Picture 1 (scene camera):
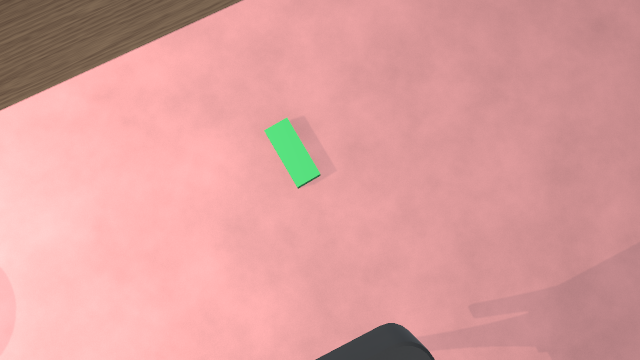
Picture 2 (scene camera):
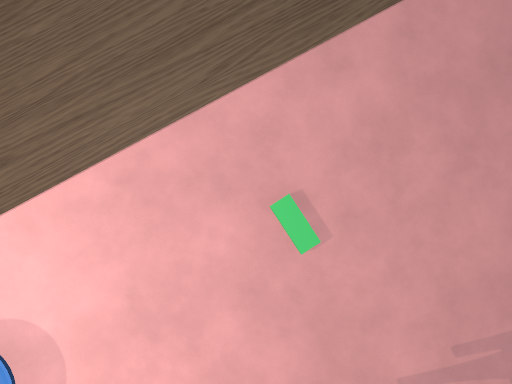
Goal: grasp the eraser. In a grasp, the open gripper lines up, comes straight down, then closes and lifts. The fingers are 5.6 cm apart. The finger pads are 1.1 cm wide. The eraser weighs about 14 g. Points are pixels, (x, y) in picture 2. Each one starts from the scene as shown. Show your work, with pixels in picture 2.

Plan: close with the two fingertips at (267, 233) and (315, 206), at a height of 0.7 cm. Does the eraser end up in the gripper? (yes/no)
Way in: clear.
The fingers overlap it by 0.5 cm from their tips.
Width at the pads: 2.3 cm
Once gripped, the pads press on it head-on.
Weight: about 14 g
Center of mass: (294, 224), 0.6 cm horizontally from the middle of where it's gripped
The pads can hold that.
Answer: yes

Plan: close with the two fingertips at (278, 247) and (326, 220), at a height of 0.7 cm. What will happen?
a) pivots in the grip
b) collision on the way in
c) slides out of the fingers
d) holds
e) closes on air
Way in: clear.
The fingers overlap it by 0.5 cm from their tips.
Width at the pads: 2.3 cm
Once gripped, the pads press on it head-on.
Weight: about 14 g
Center of mass: (294, 224), 1.2 cm horizontally from the middle of where it's gripped
The pads can hold that.
Answer: d

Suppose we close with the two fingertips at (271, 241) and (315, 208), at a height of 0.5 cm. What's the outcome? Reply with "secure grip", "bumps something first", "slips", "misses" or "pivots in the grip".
Way in: clear.
The fingers overlap it by 0.7 cm from their tips.
Width at the pads: 2.3 cm
Once gripped, the pads press on it head-on.
Weight: about 14 g
Center of mass: (294, 224), 0.0 cm horizontally from the middle of where it's gripped
The pads can hold that.
Answer: secure grip

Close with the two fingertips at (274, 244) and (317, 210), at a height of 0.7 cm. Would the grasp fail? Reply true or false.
Way in: clear.
The fingers overlap it by 0.5 cm from their tips.
Width at the pads: 2.3 cm
Once gripped, the pads press on it head-on.
Weight: about 14 g
Center of mass: (294, 224), 0.3 cm horizontally from the middle of where it's gripped
The pads can hold that.
Answer: false

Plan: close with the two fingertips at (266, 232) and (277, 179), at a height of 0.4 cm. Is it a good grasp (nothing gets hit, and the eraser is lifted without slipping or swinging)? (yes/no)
Way in: clear.
The fingers overlap it by 0.8 cm from their tips.
They meet a corner or a slope.
That's too steep for friction to hold.
Answer: no

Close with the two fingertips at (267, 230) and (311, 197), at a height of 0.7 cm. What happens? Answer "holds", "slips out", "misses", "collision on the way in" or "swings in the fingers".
Way in: clear.
The fingers overlap it by 0.5 cm from their tips.
Width at the pads: 2.3 cm
Once gripped, the pads press on it head-on.
Weight: about 14 g
Center of mass: (294, 224), 1.2 cm horizontally from the middle of where it's gripped
The pads can hold that.
Answer: holds
